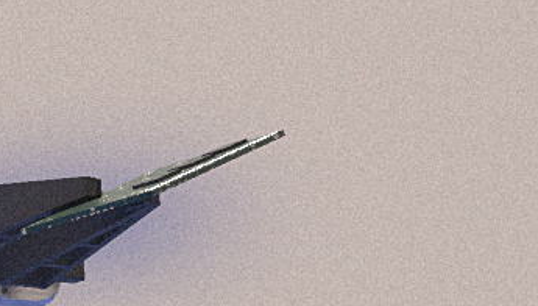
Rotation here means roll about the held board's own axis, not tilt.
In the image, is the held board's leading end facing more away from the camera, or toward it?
Toward

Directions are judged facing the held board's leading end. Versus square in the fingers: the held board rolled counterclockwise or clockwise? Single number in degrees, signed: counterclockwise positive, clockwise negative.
23

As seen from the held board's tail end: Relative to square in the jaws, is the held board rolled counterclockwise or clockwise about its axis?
Clockwise
